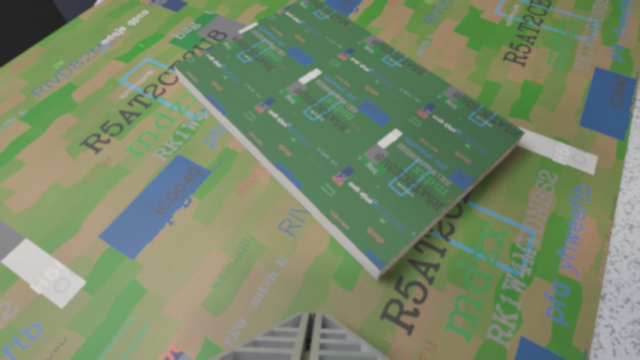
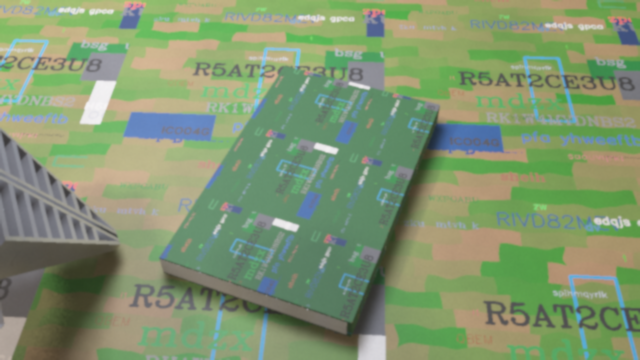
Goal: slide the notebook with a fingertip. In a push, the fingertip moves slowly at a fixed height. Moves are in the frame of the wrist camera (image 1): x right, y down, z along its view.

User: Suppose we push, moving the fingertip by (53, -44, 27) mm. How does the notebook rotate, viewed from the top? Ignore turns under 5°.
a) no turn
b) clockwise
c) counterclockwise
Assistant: c
